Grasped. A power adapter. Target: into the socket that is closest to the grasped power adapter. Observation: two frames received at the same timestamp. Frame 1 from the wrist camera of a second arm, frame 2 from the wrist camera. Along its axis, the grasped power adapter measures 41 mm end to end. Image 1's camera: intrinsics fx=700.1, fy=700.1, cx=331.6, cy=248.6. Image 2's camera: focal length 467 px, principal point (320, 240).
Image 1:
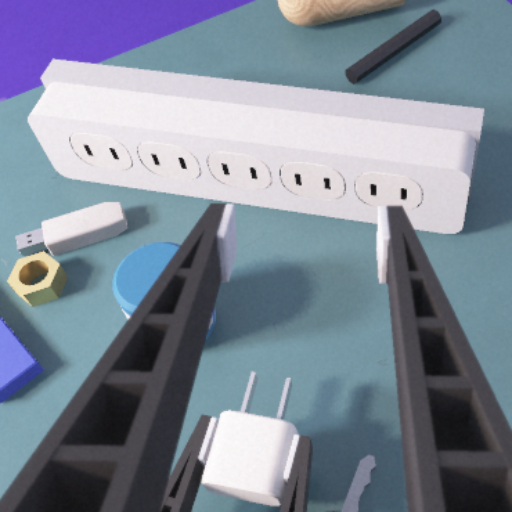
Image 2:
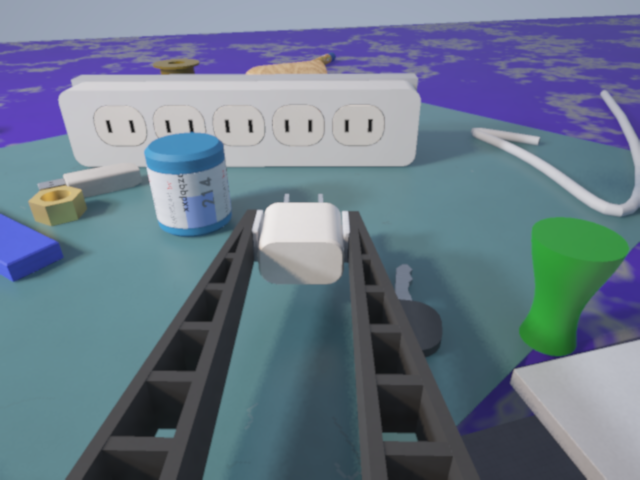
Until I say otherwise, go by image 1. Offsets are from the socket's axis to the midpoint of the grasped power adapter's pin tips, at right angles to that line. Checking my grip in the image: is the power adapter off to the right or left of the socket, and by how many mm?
Right, 7.2 mm

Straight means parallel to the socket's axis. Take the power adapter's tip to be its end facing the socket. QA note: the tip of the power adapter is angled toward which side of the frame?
Left

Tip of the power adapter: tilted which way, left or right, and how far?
2° to the left

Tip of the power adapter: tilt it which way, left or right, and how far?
2° to the right

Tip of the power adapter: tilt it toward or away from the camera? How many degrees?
Away, 2°

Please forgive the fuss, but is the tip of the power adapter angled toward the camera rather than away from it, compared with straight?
Yes
